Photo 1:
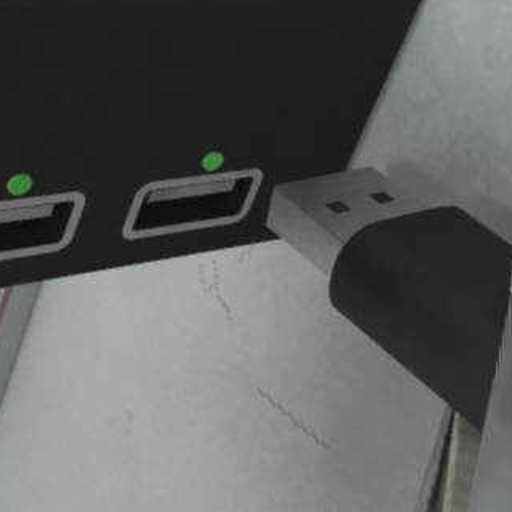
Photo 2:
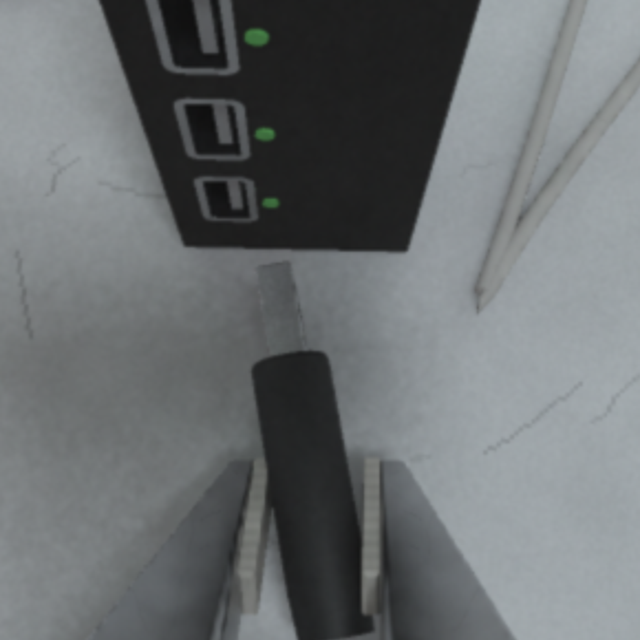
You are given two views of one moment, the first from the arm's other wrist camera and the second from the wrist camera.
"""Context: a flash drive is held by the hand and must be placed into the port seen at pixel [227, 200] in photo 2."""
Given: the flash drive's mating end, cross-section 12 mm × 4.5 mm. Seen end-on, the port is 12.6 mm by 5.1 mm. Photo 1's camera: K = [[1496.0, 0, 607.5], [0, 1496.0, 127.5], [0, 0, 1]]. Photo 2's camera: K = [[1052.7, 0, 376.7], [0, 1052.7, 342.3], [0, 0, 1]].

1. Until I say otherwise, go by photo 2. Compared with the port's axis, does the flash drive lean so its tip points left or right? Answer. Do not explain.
left
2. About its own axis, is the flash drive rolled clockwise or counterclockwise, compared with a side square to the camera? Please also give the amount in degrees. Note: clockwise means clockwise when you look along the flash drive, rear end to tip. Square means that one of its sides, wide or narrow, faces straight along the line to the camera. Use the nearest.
counterclockwise, 2 deg
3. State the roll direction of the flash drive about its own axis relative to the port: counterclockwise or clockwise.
counterclockwise
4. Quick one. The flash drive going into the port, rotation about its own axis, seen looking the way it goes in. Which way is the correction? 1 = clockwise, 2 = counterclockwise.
1
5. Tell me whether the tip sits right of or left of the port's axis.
right
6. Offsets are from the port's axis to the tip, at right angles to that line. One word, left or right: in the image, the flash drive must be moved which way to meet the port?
left
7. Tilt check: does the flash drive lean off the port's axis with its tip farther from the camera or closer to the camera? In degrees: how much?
farther, 1 deg
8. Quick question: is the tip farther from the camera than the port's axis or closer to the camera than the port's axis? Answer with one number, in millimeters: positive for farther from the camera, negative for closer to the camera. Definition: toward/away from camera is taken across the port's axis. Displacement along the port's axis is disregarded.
7.2
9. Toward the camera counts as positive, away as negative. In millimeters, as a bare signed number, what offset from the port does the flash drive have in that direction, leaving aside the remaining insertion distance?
-7.2
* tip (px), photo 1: (319, 194)
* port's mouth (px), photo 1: (194, 203)
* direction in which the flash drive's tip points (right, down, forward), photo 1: [-0.71, -0.45, 0.55]
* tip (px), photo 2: (276, 277)
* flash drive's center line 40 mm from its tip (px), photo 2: (329, 590)
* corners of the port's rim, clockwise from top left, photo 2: (201, 179), (245, 181), (250, 218), (211, 217)
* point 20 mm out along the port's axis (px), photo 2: (221, 357)
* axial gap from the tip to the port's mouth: 7.5 mm
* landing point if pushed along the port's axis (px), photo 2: (277, 222)
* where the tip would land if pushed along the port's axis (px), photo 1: (277, 147)
